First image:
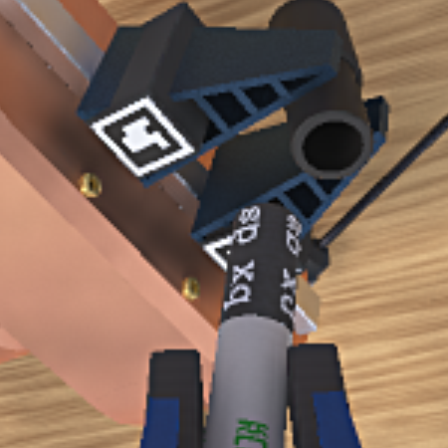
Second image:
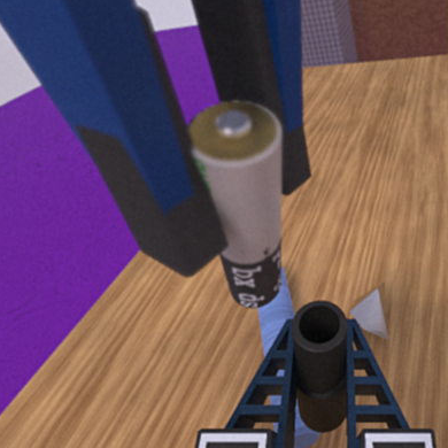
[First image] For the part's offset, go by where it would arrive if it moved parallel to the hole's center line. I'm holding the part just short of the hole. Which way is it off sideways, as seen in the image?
Left.
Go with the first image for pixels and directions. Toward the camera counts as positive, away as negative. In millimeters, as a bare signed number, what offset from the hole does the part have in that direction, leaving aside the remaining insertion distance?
7
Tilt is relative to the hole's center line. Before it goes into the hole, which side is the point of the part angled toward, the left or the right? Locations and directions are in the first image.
It's angled toward the right.
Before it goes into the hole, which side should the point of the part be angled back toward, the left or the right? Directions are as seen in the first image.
It should be angled back toward the left.
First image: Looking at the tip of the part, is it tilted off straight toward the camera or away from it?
Toward
